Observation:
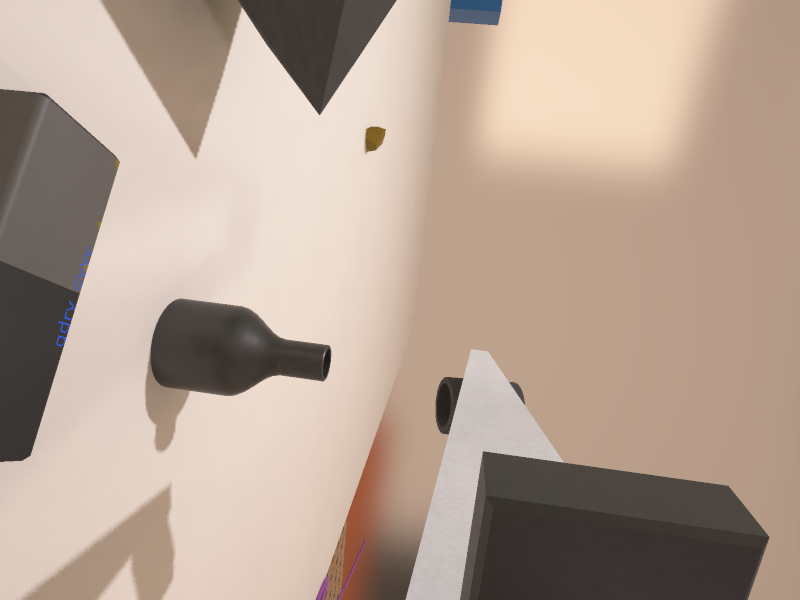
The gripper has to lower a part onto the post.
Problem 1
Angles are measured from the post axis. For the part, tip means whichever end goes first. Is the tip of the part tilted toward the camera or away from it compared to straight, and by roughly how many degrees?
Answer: Toward the camera, 18.0°

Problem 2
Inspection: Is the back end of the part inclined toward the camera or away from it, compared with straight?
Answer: The back end is inclined 18.0° away from the camera.

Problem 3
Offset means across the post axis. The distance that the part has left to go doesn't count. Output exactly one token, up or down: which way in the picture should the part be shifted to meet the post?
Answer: up

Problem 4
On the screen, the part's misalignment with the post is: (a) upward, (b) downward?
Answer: (b) downward

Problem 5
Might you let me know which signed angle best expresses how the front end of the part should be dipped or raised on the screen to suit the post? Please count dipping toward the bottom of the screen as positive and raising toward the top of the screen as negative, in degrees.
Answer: -3.5°

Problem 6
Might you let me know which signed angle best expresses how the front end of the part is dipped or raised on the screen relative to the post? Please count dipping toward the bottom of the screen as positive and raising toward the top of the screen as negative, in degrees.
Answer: +3.5°

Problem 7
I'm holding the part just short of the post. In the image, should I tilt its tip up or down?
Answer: Up
